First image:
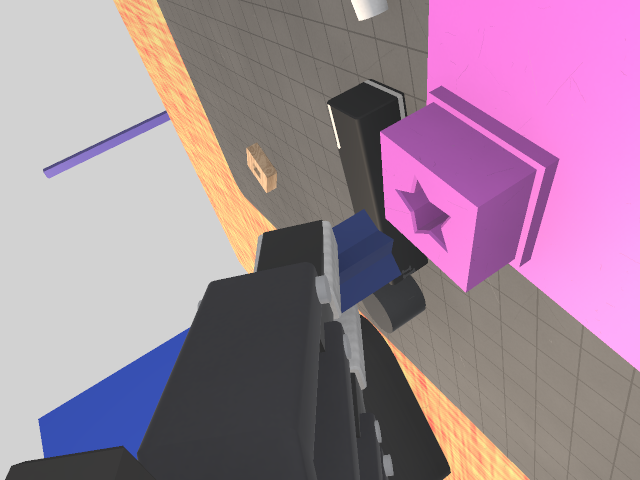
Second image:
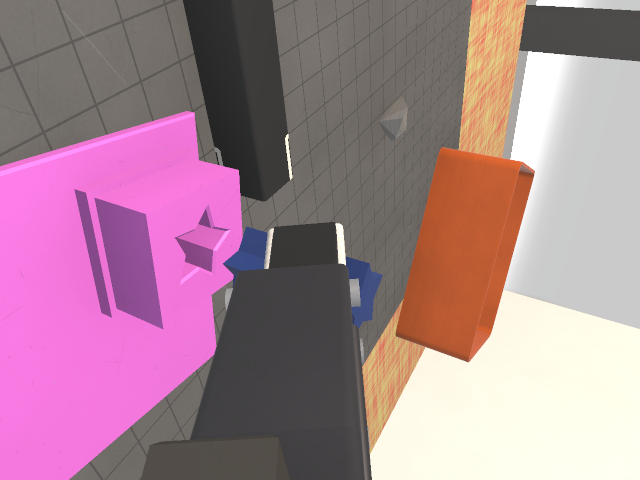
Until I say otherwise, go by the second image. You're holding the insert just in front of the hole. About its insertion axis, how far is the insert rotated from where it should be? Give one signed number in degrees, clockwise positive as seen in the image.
-13°
